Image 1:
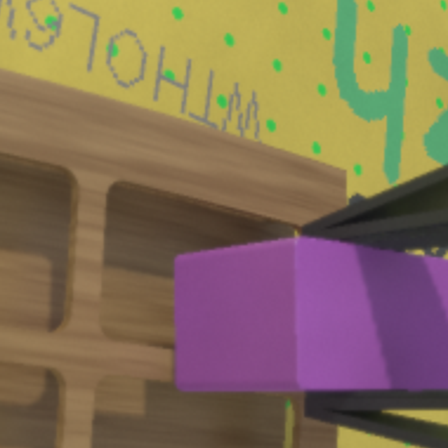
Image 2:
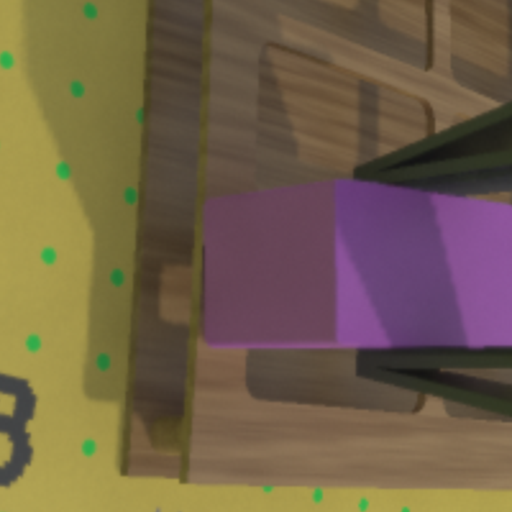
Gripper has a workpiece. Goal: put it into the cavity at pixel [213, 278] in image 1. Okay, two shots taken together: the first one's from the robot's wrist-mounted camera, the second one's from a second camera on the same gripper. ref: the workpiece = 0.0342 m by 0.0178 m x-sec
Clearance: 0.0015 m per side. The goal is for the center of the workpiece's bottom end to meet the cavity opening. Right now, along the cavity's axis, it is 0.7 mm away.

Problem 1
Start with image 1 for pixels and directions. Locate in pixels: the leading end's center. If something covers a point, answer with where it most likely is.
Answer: (265, 327)
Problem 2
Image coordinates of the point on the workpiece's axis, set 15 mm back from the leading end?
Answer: (346, 322)
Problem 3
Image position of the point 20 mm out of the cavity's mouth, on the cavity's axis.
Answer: (320, 264)
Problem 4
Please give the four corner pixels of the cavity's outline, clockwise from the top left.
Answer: (107, 176), (309, 227), (303, 369), (97, 339)
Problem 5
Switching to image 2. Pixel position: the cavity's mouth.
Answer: (346, 329)
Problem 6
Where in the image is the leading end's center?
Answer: (303, 278)
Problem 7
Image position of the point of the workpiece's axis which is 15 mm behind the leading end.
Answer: (392, 272)
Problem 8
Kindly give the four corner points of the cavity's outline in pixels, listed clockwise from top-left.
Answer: (252, 230), (432, 270), (425, 415), (243, 399)
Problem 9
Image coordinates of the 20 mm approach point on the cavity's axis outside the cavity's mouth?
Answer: (468, 326)
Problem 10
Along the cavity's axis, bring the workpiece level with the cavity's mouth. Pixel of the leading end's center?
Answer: (300, 278)
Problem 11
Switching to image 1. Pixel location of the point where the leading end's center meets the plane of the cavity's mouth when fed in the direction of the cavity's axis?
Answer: (261, 327)
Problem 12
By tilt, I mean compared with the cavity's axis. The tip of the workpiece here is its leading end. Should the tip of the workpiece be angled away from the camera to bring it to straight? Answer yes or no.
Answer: yes
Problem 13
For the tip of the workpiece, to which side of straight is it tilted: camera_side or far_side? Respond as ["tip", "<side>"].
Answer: ["tip", "camera_side"]
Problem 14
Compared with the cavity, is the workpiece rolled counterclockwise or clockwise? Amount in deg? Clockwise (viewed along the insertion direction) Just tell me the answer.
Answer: 5° counterclockwise
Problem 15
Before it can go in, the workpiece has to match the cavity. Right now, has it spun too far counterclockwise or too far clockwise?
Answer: counterclockwise
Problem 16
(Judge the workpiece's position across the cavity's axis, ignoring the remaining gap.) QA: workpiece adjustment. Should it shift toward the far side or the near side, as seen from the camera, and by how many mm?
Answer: Near side, 8.3 mm
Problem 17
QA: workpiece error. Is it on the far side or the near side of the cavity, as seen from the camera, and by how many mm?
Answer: Far side, 8.3 mm
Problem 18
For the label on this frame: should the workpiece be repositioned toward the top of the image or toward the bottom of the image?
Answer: Top
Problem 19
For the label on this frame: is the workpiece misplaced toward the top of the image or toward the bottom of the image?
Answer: Bottom
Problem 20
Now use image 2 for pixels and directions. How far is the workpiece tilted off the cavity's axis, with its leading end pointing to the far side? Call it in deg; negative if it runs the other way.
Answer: +2
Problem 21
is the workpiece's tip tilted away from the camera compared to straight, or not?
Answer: yes
